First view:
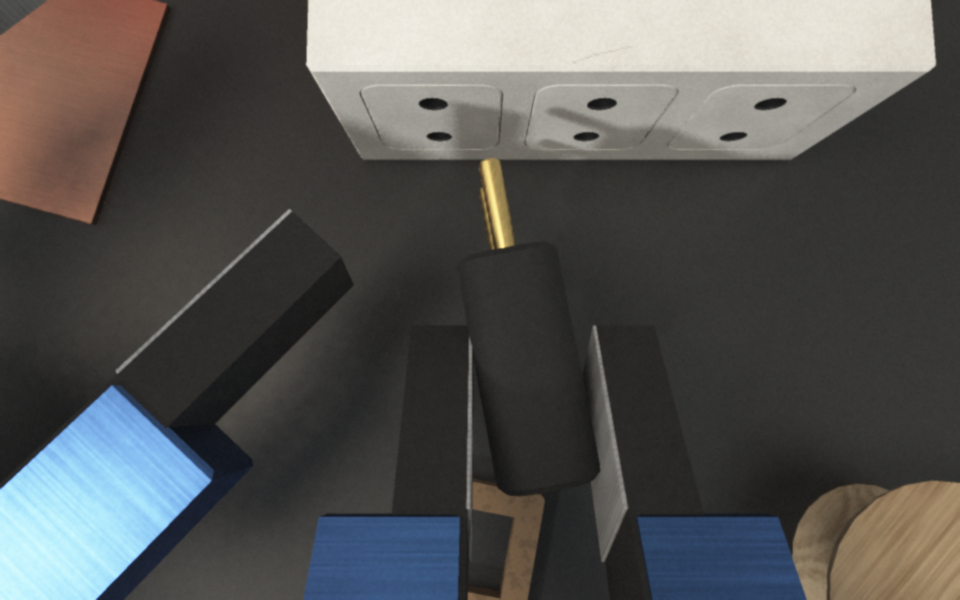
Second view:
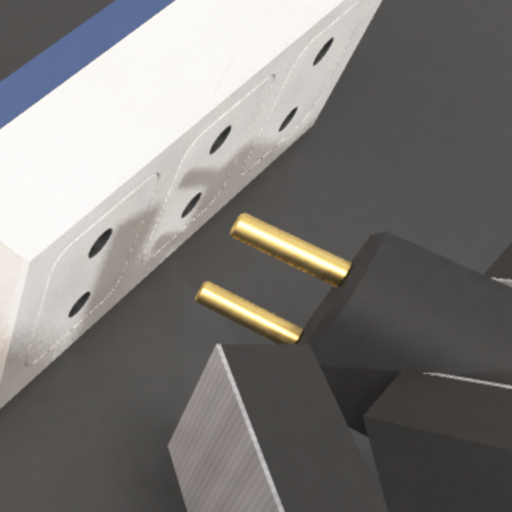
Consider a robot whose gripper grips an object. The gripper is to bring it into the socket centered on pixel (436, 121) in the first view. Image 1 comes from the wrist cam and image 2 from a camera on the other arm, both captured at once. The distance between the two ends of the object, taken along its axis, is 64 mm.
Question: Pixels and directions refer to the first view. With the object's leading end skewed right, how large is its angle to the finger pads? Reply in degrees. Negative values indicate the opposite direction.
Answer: -10
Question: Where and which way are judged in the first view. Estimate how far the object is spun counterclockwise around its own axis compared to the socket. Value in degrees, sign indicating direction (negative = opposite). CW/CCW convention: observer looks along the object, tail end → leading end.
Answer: 0
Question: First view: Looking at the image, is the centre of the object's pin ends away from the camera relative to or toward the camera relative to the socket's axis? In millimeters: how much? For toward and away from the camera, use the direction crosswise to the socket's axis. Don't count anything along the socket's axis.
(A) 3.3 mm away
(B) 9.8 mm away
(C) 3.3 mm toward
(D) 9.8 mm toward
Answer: D
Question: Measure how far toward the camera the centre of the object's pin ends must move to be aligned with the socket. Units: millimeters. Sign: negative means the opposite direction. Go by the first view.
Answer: -9.8
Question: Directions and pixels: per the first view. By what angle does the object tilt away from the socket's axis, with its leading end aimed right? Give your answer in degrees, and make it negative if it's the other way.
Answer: -10
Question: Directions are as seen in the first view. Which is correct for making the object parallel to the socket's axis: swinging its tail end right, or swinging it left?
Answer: Left
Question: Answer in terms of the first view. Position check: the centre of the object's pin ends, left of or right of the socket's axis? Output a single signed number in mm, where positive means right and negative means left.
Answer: 11.6
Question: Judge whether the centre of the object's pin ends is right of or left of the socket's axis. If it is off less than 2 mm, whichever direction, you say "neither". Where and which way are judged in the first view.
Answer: Right
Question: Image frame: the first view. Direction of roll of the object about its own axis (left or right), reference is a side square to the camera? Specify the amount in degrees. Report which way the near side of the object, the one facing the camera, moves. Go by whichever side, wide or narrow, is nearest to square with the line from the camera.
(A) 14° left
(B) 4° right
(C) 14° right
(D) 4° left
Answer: B
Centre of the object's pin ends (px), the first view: (488, 175)
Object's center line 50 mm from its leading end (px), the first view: (531, 405)
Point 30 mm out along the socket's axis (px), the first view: (435, 247)
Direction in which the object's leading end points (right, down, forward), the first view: [-0.18, -0.98, 0.09]
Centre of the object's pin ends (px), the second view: (216, 258)
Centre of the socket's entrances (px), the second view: (89, 275)
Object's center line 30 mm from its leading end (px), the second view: (391, 344)
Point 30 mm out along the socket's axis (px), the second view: (228, 376)
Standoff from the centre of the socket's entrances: 16.0 mm
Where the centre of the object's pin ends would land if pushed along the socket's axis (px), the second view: (141, 208)
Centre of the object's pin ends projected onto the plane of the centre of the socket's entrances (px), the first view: (487, 104)
